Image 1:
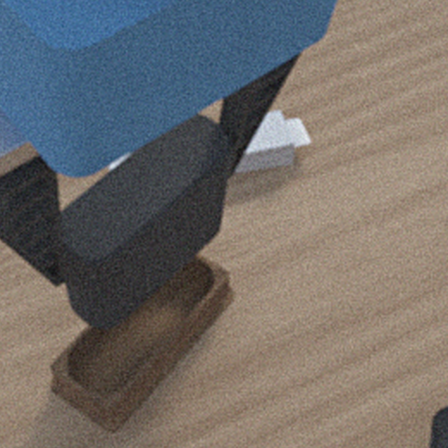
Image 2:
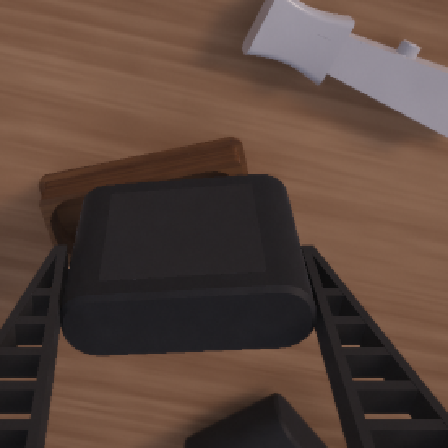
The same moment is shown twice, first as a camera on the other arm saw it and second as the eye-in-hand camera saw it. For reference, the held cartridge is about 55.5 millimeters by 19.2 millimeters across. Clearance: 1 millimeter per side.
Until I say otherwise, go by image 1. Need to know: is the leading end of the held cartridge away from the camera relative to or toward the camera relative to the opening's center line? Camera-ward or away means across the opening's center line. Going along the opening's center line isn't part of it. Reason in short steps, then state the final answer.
Image 1: leading end at [147, 261], opening at [142, 318]
Image 2: leading end at [184, 205], opening at [146, 215]
Let g be the gap along the axis, d the offset away from image 1's camera, and s the offset to the right in image 1
s ≈ 3.4 mm
In image 1 it looks 17.2 mm out along the axis: 0.54 g + 0.84 d - 0.01 s = 17.2
In image 2 it looks -3.0 mm out along the axis: 0.54 g - 0.72 d + 0.44 s = -3.0
Solving: g = 10.2 mm, d = 13.9 mm
Answer: Away

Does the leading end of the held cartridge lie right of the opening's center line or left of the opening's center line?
Right

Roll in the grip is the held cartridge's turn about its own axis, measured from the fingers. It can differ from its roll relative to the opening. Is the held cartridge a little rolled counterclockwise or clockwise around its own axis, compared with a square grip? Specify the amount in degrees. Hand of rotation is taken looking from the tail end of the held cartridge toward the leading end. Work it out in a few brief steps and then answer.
Across its leading end, its midline runs from [83, 317] to [206, 208]
Square in the fingers, that would run from [75, 309] to [214, 215]
So it's rolled about 7° counterclockwise
Answer: Counterclockwise, 7°

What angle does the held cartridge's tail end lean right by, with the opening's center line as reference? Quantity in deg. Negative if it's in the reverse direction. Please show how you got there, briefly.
Leading end at [147, 261]
30 mm back along its center line: [145, 205]
If it were straight, that would be at [139, 194]
The difference has a component of 4.2 px right
At about 3.71 px/mm, that's 4.2 / 3.71 = 1.1 mm
Its tail end leans asin(1.1 / 30) = 2° that way, so its leading end points left
Answer: +2

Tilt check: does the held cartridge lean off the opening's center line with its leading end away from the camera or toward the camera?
Away

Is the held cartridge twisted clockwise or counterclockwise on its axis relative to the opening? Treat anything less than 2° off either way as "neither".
Clockwise

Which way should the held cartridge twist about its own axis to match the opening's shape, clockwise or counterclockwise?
Counterclockwise
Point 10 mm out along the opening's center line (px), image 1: [140, 300]
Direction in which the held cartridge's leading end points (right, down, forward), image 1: [-0.03, 0.38, 0.92]
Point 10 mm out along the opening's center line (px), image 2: [146, 235]
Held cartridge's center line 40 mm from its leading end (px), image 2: [185, 323]
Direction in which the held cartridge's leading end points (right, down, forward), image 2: [0.05, -0.51, 0.86]
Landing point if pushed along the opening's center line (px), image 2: [182, 186]
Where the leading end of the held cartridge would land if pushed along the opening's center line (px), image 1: [149, 280]

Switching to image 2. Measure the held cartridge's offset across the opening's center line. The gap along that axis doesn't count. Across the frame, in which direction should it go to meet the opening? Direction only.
left

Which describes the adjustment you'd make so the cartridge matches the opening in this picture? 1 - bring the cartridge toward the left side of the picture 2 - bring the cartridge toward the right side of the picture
1
